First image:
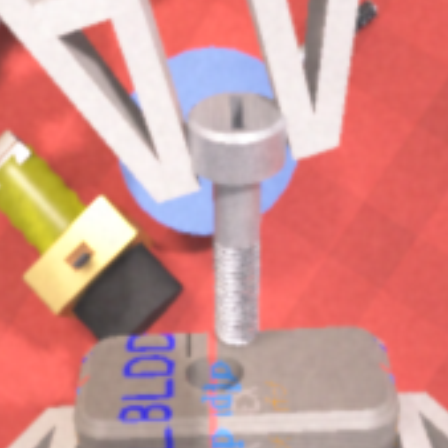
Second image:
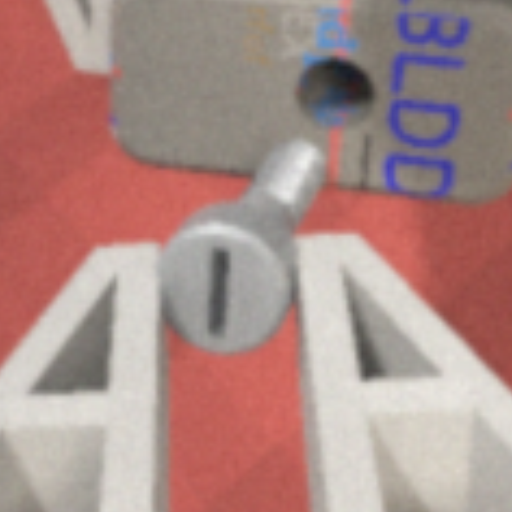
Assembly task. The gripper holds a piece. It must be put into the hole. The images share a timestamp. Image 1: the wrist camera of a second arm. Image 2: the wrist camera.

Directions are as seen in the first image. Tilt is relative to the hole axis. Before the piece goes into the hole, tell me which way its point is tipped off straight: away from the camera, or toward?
Away
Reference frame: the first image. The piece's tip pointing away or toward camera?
away
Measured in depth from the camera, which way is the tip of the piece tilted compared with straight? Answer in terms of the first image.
Away from the camera
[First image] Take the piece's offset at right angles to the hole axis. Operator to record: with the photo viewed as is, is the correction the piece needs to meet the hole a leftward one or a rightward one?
Leftward
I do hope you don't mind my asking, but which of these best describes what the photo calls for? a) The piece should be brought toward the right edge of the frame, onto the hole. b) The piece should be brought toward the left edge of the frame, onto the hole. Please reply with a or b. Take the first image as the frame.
b
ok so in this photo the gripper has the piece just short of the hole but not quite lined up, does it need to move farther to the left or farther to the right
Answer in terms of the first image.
farther to the left
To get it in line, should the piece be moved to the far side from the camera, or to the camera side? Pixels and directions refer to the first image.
To the camera side, 6.4 mm.
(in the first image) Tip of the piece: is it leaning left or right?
Left.
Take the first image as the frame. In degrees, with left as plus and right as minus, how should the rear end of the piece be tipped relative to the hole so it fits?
+2°
